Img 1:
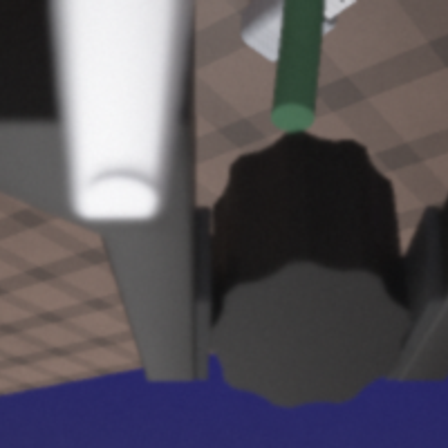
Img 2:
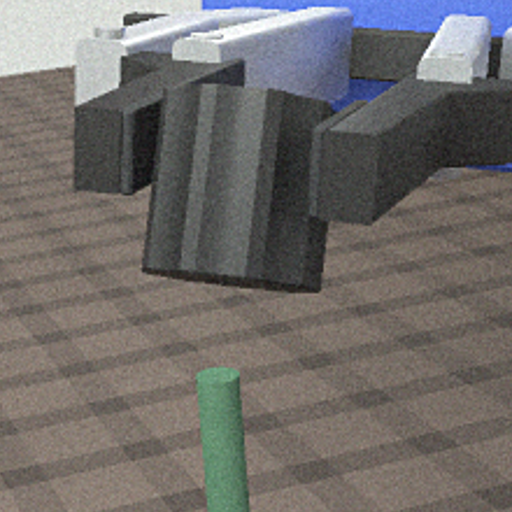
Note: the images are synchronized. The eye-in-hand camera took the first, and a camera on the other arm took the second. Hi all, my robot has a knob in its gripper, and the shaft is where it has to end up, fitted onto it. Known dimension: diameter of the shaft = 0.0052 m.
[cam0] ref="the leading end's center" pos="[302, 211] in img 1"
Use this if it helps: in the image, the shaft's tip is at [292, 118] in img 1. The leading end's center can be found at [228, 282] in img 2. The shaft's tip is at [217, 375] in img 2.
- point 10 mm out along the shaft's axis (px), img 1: [284, 196]
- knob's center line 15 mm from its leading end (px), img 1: [306, 302]
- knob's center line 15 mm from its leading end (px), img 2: [244, 154]
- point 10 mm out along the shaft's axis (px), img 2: [210, 295]
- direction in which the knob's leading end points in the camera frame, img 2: [-0.12, 0.99, -0.04]
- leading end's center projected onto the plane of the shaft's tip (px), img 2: [236, 376]
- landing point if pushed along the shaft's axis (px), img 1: [311, 120]
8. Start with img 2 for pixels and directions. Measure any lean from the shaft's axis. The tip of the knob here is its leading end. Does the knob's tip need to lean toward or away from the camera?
It needs to lean away from the camera.
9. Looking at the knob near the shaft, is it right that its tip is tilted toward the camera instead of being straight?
Yes
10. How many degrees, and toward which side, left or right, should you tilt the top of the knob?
11 degrees, left
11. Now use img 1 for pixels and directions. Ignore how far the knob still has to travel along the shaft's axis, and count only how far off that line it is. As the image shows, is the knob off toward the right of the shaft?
Yes
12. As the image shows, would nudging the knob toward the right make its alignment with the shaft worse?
Yes
